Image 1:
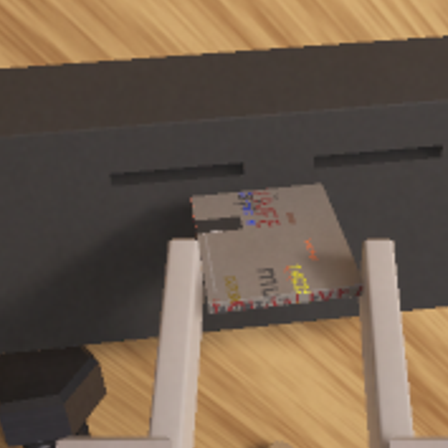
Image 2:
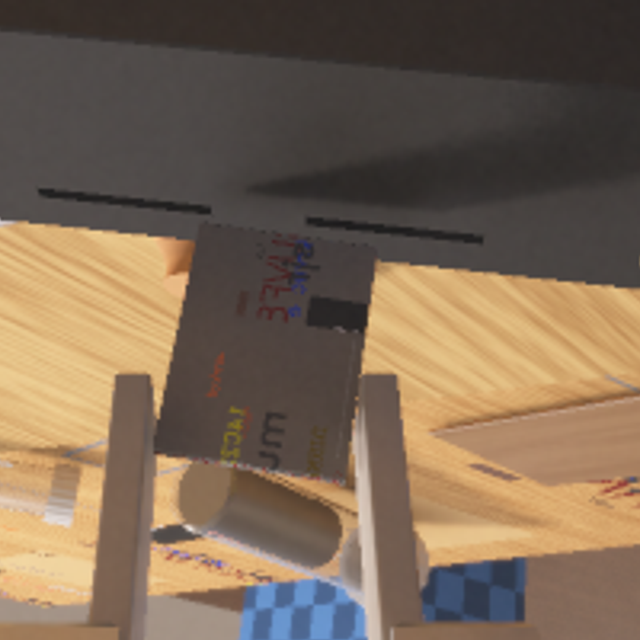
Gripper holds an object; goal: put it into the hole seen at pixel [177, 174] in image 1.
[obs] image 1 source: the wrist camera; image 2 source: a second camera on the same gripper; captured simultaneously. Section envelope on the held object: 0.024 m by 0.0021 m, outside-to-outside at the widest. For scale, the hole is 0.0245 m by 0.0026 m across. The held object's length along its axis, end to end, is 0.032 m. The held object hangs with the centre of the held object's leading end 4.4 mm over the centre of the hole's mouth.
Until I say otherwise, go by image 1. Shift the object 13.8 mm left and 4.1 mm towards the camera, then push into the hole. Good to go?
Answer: Yes. It's already straight, so go ahead.
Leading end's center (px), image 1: [257, 194]
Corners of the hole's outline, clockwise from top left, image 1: [109, 174], [243, 162], [244, 174], [110, 186]
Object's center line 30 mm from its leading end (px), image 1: [285, 292]
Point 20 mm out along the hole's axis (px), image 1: [181, 232]
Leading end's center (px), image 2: [288, 237]
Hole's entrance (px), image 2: [394, 230]
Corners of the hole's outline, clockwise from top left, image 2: [305, 216], [486, 235], [483, 244], [305, 225]
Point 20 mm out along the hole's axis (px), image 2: [381, 366]
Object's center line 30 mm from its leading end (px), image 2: [250, 452]
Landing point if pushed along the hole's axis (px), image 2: [292, 208]
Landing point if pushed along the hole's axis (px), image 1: [254, 182]
